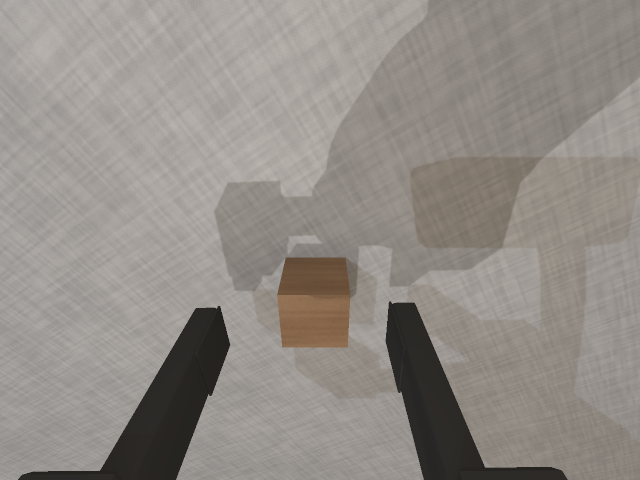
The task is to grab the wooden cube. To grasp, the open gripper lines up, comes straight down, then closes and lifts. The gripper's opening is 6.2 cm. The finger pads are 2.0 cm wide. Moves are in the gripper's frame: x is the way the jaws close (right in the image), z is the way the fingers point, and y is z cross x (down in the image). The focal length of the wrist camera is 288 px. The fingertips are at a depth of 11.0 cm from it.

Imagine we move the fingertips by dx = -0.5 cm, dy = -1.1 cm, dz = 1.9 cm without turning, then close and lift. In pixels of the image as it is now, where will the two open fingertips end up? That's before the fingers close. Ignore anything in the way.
(222, 275) and (368, 270)

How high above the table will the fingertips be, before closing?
0.7 cm

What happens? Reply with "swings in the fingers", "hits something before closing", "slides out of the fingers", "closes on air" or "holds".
holds

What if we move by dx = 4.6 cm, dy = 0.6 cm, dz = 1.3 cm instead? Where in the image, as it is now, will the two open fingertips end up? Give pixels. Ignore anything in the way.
(342, 312) and (488, 308)

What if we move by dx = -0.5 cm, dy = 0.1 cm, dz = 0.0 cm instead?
(213, 328) and (373, 324)

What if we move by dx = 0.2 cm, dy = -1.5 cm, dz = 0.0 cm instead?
(222, 295) and (394, 290)
